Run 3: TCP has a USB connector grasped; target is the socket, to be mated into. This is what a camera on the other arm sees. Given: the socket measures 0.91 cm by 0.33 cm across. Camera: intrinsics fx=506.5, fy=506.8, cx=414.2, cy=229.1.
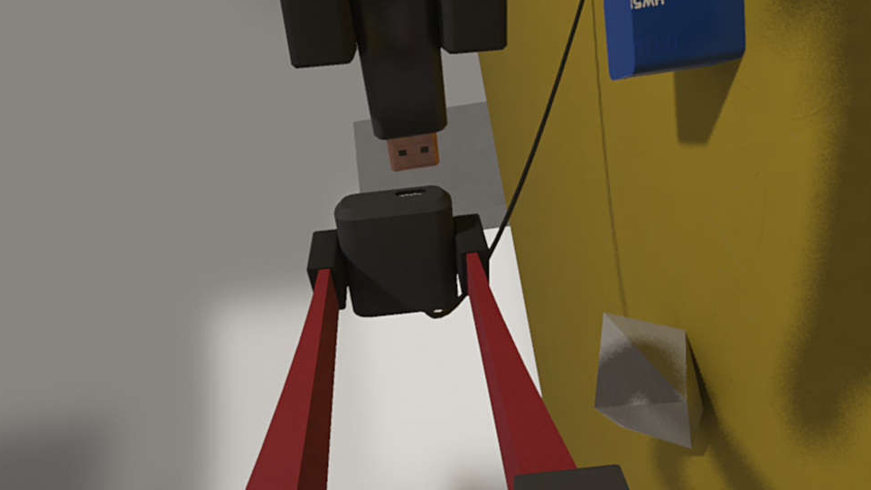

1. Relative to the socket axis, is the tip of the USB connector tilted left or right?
Right
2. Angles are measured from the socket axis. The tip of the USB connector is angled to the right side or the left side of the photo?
It is angled to the right side.
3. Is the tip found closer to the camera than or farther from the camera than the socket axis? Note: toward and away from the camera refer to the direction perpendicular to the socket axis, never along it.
Closer
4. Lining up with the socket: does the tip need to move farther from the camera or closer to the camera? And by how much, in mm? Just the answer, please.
Farther, 51.5 mm
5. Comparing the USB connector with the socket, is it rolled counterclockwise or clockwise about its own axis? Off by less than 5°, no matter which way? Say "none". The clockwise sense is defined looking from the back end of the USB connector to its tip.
none
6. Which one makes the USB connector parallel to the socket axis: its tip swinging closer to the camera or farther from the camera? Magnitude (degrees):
Closer, 5°
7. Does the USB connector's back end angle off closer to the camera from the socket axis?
Yes
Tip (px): x=415, y=166
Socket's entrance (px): x=410, y=192
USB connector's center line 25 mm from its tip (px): x=393, y=8
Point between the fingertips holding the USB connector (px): x=397, y=52
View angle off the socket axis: 66°
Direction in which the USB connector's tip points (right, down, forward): [0.12, 0.83, 0.55]
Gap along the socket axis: 27.8 mm
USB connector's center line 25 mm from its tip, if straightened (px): x=398, y=5
